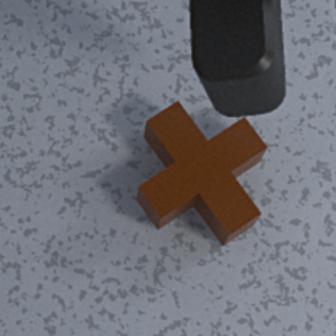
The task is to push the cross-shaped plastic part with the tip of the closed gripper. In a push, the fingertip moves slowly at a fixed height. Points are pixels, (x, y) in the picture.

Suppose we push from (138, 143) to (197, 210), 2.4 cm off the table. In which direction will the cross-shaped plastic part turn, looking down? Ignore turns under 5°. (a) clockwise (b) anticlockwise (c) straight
b
